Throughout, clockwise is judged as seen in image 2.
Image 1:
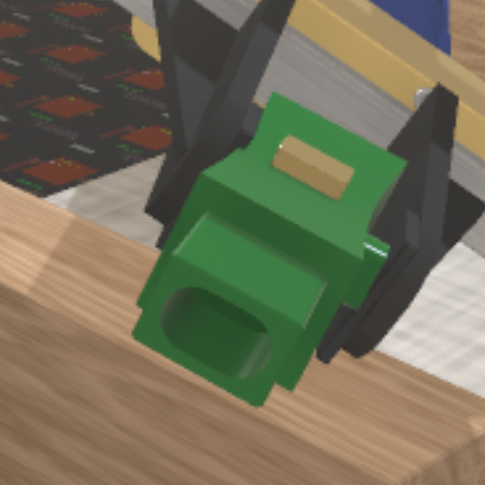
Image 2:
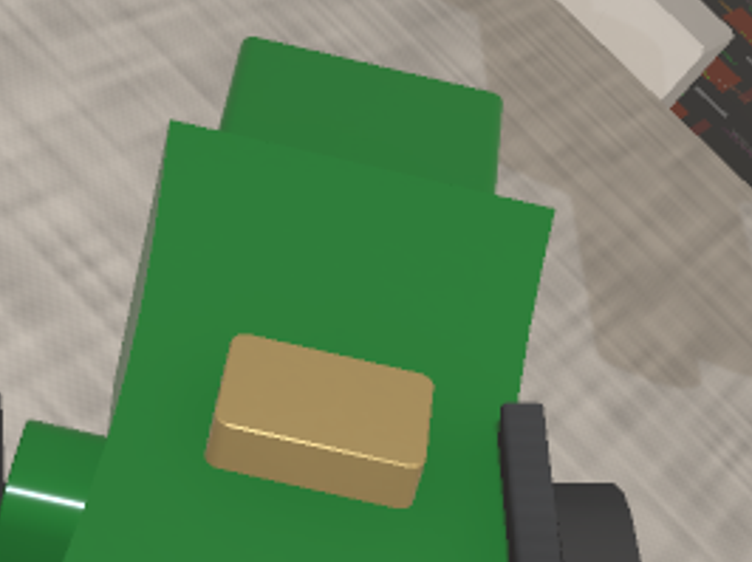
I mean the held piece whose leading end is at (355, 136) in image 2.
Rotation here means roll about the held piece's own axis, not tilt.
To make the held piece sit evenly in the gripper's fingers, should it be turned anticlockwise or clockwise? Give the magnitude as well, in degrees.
Anticlockwise, 9°
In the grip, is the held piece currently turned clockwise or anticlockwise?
Clockwise
